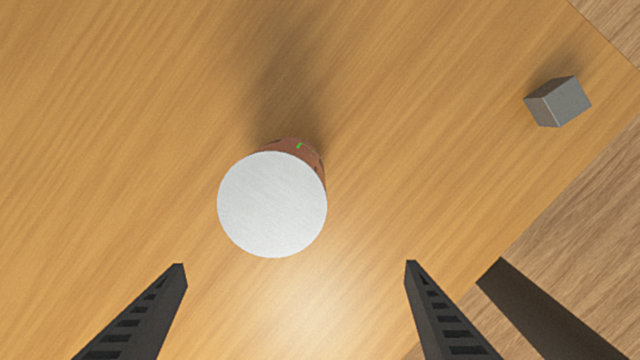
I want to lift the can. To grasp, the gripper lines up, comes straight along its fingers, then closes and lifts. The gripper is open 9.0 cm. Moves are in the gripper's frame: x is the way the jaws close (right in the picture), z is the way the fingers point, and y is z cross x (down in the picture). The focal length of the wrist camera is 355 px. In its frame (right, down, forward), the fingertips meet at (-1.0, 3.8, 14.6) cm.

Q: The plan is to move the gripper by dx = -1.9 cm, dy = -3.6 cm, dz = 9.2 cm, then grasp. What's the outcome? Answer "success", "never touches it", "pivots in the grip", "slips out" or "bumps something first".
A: never touches it

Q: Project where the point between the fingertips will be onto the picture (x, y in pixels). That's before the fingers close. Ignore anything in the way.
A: (269, 123)
